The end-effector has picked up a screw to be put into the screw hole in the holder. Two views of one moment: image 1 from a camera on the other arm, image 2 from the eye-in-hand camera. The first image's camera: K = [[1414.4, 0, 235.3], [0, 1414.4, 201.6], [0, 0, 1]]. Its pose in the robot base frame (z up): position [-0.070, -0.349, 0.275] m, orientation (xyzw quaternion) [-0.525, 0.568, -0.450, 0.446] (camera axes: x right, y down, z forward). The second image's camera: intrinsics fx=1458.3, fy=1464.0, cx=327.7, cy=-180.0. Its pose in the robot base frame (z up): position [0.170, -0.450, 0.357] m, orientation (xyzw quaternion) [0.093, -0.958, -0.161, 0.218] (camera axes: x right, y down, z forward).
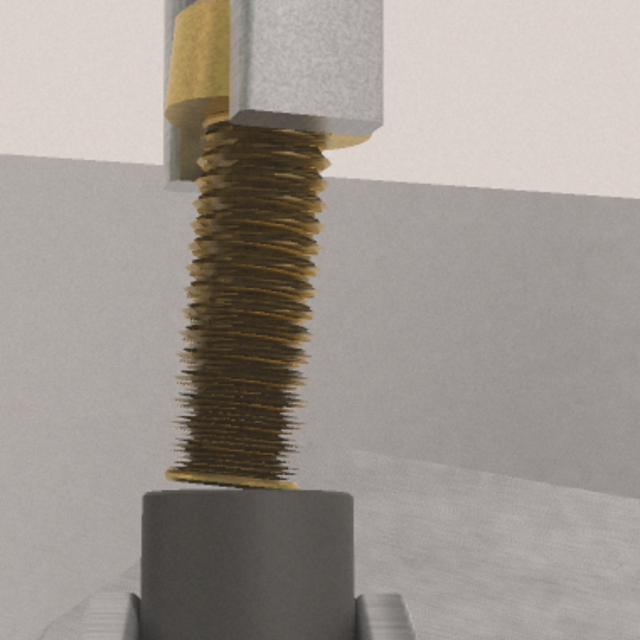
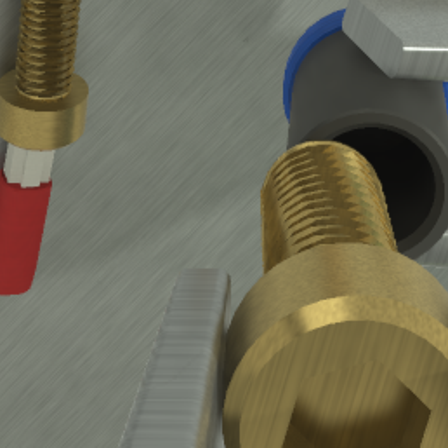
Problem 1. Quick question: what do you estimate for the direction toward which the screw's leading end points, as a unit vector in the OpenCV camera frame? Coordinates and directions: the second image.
[-0.06, -0.14, 0.99]
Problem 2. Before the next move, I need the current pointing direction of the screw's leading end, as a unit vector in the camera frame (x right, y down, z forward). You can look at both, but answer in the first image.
[-0.10, 0.98, -0.19]
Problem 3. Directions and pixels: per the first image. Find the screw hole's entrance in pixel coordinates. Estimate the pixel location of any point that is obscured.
(247, 493)
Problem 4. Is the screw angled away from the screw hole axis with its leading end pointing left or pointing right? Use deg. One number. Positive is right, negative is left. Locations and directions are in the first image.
-6
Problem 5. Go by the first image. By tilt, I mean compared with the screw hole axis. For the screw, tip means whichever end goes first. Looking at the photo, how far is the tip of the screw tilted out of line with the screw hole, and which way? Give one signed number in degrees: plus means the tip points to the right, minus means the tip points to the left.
-6°
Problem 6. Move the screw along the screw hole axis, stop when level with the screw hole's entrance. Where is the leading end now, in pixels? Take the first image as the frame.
(230, 495)
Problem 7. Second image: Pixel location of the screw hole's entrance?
(370, 192)
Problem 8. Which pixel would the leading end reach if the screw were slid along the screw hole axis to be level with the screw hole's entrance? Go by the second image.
(320, 192)
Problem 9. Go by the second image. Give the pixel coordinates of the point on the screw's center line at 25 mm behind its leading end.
(333, 282)
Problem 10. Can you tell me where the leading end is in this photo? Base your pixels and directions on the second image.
(320, 195)
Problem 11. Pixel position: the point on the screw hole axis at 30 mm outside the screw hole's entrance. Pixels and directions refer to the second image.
(374, 318)
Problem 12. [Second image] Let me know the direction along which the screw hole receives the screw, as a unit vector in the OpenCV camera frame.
[0.01, -0.22, 0.98]
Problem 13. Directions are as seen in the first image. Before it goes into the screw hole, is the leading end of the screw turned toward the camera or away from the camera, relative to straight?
away
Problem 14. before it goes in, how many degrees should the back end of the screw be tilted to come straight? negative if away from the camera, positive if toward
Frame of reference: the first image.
-3°
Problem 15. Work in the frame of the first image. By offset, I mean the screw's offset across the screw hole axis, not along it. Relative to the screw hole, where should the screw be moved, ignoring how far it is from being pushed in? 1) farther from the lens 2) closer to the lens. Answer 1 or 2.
2
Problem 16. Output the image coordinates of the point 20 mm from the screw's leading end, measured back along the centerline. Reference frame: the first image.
(248, 312)
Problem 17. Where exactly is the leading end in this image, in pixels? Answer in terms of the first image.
(230, 486)
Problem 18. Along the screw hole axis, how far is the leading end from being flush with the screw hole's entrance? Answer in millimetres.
1.0 mm
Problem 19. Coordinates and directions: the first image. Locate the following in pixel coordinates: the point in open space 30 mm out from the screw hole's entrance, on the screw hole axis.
(248, 225)
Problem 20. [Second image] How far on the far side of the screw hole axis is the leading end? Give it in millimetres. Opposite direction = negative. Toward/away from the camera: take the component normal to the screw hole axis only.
0.1
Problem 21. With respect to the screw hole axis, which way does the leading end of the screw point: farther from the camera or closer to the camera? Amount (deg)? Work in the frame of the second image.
5° farther
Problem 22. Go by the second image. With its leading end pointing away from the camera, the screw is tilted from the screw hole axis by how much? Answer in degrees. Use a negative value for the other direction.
5
